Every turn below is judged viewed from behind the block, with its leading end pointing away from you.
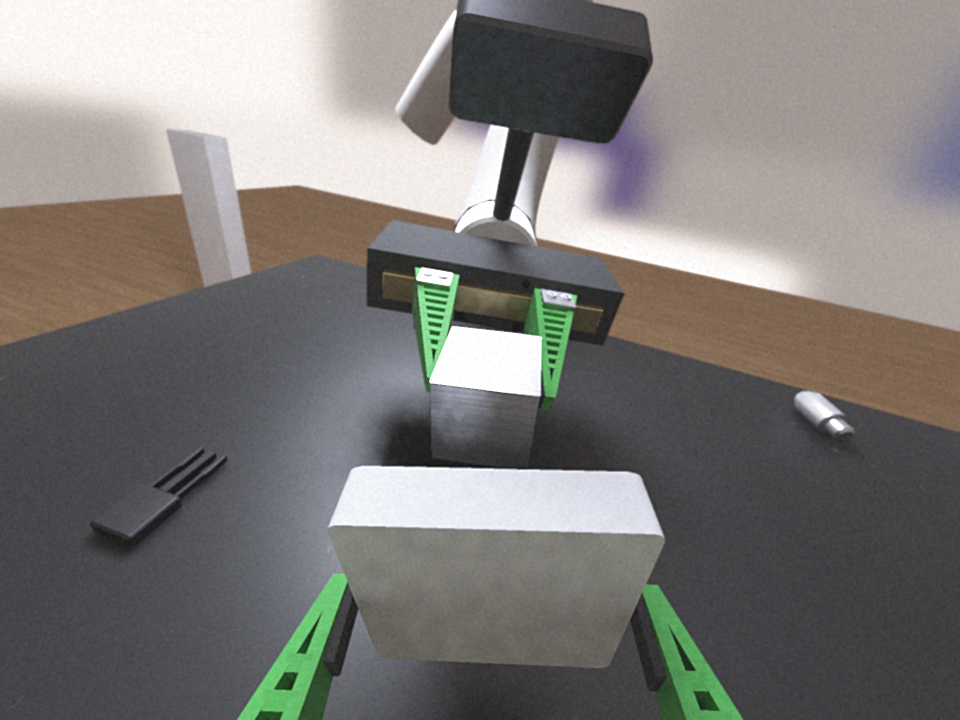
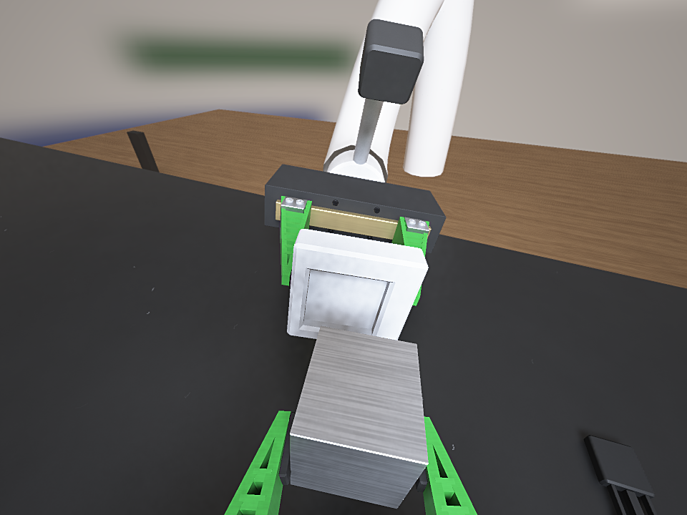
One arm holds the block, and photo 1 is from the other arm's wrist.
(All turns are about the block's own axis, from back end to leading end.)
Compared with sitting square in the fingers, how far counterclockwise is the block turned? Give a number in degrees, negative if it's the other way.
-6.9

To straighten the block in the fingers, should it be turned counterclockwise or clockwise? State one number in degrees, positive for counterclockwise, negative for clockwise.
6.9
